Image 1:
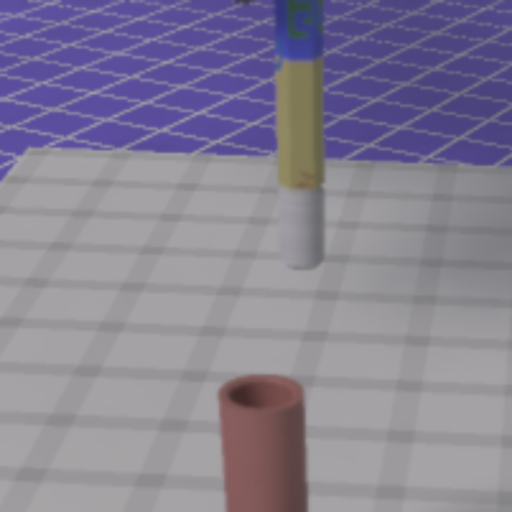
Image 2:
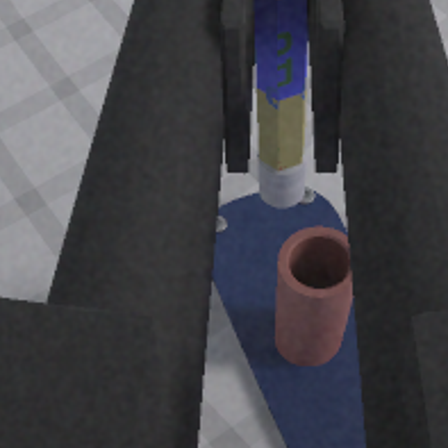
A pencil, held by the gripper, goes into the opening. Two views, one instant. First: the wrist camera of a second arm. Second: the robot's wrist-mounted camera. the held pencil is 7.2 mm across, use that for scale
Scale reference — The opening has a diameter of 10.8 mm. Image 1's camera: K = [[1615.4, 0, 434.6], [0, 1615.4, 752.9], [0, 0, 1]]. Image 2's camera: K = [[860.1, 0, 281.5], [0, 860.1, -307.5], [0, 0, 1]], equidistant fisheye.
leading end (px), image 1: (302, 264)
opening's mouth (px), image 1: (261, 392)
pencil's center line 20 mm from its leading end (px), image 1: (300, 137)
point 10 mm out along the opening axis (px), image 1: (258, 336)
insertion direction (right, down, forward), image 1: [-0.02, 0.78, 0.62]
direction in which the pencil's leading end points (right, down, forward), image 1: [-0.04, 0.79, 0.61]
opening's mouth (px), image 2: (319, 261)
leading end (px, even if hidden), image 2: (281, 191)
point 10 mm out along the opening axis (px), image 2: (322, 239)
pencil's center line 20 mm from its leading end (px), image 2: (281, 127)
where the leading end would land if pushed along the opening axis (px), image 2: (279, 244)
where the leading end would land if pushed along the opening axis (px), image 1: (306, 386)
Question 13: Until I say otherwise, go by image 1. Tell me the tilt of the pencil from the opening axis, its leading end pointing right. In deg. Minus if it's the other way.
-1
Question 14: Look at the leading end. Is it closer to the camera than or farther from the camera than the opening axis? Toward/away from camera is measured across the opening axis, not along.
farther
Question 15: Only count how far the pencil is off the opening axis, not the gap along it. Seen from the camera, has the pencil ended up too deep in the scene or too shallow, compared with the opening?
Too deep
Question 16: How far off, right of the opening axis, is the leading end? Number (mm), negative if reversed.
8
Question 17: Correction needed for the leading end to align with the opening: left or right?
left
